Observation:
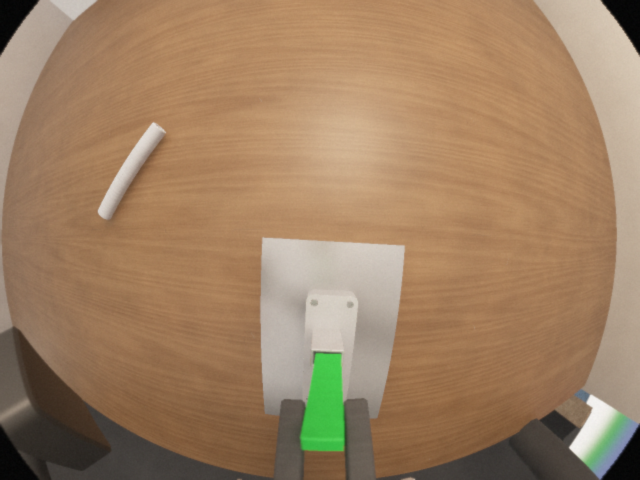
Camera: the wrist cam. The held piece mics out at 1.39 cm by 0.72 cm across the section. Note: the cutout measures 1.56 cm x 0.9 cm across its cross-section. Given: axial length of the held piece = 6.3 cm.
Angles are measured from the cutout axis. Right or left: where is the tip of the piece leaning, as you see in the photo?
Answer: right
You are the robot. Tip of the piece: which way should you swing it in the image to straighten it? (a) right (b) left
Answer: b
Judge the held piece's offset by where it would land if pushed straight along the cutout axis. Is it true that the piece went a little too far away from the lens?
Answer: No
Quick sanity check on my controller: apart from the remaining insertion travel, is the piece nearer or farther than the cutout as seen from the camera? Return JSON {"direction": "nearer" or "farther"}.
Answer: {"direction": "nearer"}
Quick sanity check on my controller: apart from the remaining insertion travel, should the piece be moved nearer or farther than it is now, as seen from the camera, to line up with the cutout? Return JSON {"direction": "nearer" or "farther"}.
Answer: {"direction": "farther"}
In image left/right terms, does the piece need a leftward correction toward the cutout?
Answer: Yes
